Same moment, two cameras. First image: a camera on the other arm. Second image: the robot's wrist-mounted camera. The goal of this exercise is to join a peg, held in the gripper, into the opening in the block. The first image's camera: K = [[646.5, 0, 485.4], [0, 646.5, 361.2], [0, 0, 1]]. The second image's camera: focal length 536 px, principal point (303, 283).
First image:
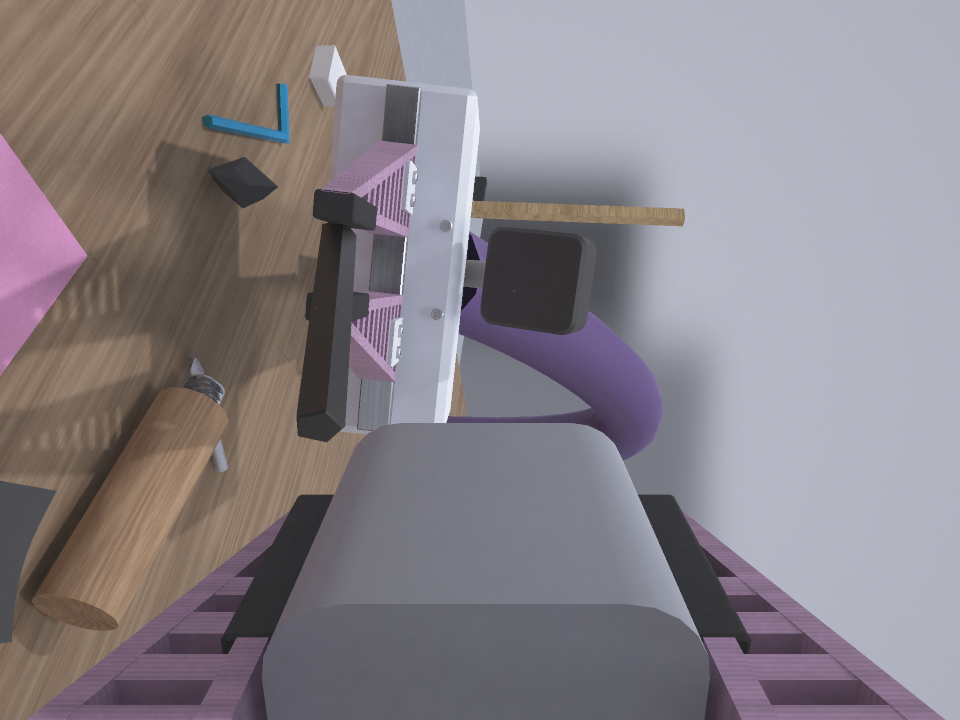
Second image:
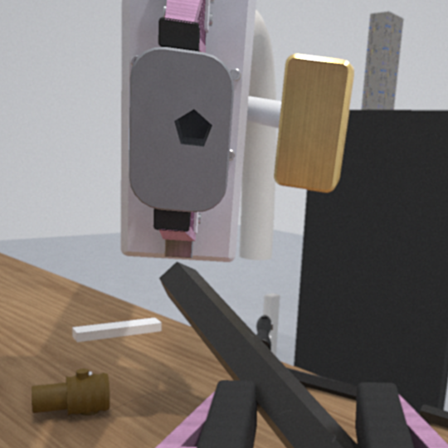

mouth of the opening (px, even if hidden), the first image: (496, 481)
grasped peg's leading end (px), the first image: (318, 427)
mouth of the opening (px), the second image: (193, 129)
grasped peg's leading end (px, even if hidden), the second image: (177, 278)
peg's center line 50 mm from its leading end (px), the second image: (282, 401)
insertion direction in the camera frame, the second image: [-0.17, -0.36, 0.92]
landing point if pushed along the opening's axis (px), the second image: (180, 248)
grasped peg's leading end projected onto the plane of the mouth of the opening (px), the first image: (280, 492)

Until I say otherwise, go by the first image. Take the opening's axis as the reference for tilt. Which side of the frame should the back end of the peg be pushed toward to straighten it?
Right

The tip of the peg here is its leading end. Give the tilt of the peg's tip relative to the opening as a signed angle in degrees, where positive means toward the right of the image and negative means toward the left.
+13°

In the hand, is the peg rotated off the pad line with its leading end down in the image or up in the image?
down

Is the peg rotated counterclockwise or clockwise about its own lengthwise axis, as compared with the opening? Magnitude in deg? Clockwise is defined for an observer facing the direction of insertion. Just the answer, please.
counterclockwise, 7°

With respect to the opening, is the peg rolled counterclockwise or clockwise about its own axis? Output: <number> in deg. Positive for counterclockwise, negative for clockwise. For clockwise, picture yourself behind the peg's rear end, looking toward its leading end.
7

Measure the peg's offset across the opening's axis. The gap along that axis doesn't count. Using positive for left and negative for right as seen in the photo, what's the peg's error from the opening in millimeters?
+32 mm

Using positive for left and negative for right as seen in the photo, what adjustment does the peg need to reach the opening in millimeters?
-32 mm

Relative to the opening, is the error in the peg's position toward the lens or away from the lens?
Away from the lens

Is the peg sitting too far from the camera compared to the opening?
Yes

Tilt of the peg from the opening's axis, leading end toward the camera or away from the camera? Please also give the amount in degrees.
away, 22°

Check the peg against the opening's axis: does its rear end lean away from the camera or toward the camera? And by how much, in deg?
toward, 22°

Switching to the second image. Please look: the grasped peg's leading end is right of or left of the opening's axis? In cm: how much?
left, 0.6 cm

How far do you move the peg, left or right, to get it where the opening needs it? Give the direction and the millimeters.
6 mm right
